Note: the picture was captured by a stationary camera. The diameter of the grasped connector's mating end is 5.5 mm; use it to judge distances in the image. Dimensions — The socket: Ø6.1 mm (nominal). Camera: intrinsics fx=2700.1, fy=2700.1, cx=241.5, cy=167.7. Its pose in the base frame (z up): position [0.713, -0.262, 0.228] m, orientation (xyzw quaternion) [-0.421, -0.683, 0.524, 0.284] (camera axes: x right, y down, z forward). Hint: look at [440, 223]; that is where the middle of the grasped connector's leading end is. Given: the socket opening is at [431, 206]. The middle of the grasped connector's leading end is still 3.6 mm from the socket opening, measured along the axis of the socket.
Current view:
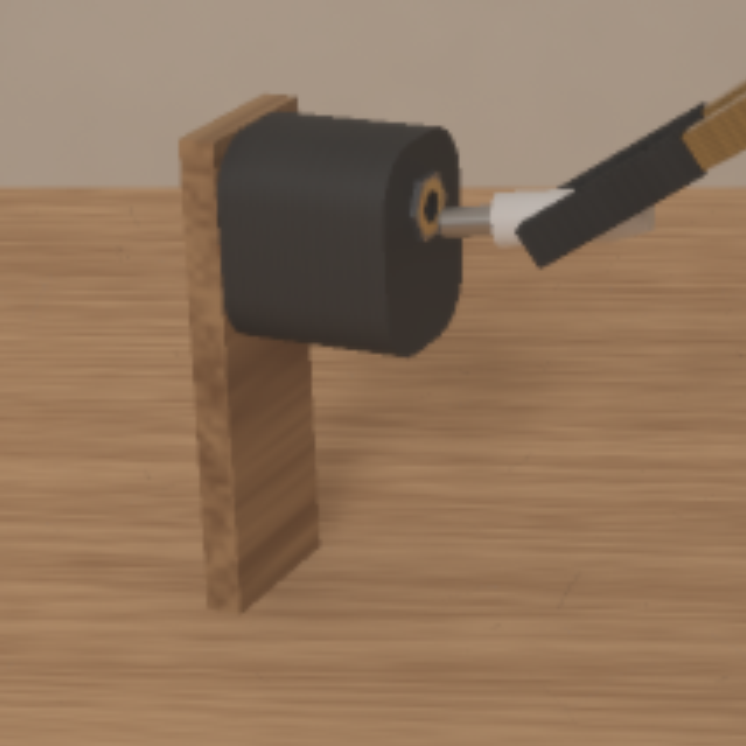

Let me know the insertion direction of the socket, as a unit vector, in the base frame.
[0.00, -1.00, 0.00]

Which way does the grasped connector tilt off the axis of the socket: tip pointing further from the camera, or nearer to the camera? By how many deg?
4.9° nearer

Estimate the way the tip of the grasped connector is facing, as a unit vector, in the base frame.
[0.13, -0.98, -0.12]

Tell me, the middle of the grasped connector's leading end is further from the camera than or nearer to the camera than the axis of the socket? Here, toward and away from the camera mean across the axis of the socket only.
Nearer

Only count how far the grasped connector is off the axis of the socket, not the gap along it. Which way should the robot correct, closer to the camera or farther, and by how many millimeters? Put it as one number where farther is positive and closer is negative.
+3.2 mm

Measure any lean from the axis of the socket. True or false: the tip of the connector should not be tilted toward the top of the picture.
False
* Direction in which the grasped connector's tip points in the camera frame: [-0.92, 0.05, 0.39]
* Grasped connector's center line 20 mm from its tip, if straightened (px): [544, 235]
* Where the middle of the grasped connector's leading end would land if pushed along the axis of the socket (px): [422, 221]
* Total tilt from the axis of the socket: 10.1°
